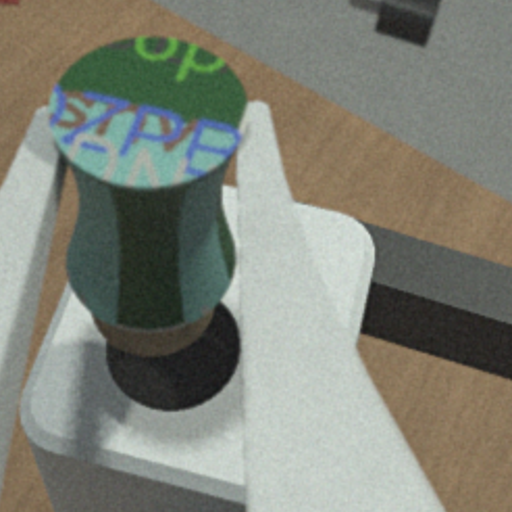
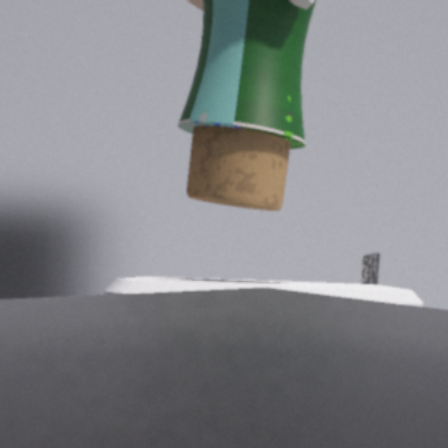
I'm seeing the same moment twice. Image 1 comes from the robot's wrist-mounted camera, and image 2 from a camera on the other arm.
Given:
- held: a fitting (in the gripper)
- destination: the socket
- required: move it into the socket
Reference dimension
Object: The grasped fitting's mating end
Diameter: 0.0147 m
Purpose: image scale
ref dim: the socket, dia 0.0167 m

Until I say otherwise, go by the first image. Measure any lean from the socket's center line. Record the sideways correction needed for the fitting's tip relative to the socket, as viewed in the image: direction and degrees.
Right, 2.8°
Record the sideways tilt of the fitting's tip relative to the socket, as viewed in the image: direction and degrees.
Left, 2.8°
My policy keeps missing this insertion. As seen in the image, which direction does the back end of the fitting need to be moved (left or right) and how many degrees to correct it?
Left, 2.8 degrees
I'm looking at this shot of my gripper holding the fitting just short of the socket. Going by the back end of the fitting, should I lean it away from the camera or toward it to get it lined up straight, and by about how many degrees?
Toward the camera, 4.9°
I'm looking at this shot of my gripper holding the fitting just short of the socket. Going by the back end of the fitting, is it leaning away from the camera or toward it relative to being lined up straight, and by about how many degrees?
Away from the camera, 4.9°
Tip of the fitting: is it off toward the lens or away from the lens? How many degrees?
Toward the lens, 4.9°
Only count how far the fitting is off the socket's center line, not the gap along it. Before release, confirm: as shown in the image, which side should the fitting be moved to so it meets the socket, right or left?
Right
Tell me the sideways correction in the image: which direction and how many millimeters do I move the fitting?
Right, 2.1 mm
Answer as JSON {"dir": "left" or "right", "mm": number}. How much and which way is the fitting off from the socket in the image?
{"dir": "left", "mm": 2.1}
